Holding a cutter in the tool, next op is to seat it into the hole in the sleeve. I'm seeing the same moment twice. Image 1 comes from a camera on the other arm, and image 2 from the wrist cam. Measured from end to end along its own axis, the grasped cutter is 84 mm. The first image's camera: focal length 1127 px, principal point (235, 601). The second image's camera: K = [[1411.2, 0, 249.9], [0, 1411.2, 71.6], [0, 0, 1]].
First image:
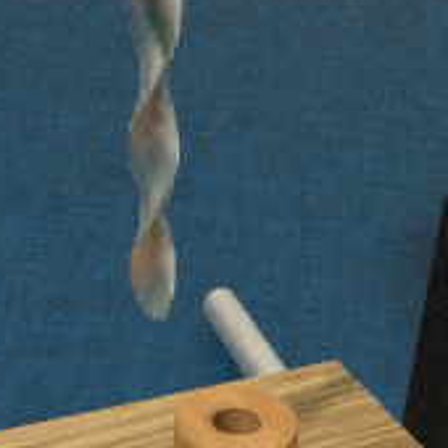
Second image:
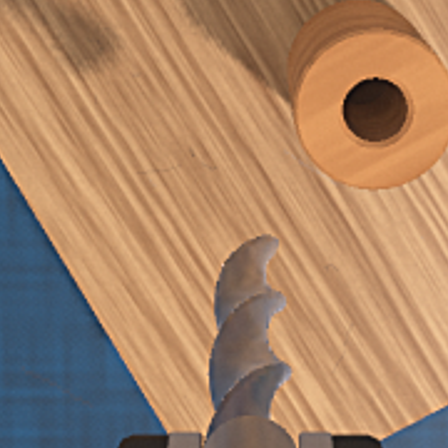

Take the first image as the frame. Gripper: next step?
Shift the cutter 12.5 mm right and 14.3 mm closer to the camera. Then guide it straight in.
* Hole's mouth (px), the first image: (236, 418)
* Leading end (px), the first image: (152, 308)
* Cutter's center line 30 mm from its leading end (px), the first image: (153, 90)
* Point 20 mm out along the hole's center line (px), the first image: (245, 286)
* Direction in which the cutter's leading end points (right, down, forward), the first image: [-0.06, 0.73, 0.69]
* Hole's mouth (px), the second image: (375, 110)
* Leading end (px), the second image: (250, 257)
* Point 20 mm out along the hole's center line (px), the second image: (394, 154)
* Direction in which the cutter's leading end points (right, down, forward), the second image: [0.00, -0.17, 0.98]
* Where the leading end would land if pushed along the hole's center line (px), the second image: (250, 233)
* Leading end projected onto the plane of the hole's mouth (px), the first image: (151, 359)
